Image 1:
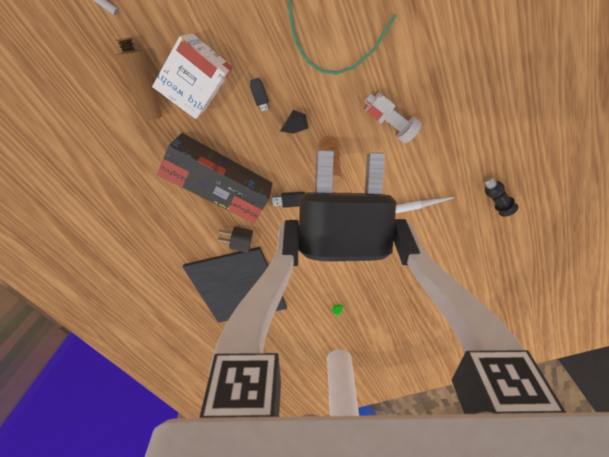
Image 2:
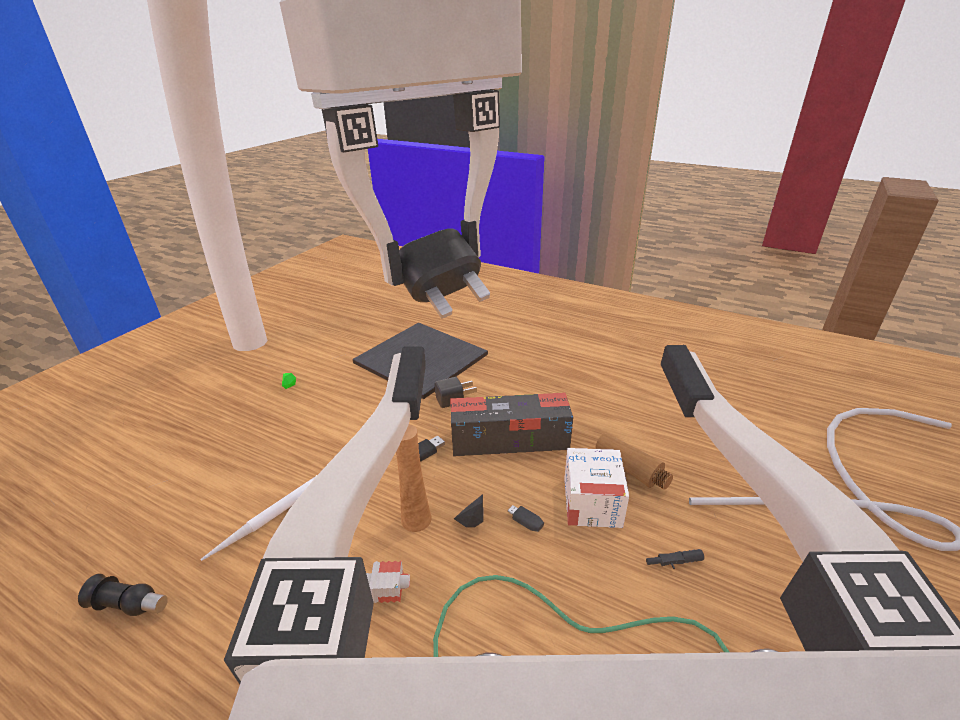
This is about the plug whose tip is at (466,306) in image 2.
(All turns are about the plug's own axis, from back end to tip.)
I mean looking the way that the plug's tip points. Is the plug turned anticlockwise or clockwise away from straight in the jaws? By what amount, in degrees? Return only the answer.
11° clockwise
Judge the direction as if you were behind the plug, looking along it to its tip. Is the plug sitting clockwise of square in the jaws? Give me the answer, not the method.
Yes
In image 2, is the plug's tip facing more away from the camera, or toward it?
Toward
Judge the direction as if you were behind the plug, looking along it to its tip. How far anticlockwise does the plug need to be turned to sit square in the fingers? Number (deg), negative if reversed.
11
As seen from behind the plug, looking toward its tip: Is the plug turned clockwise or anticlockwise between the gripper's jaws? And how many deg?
11° clockwise
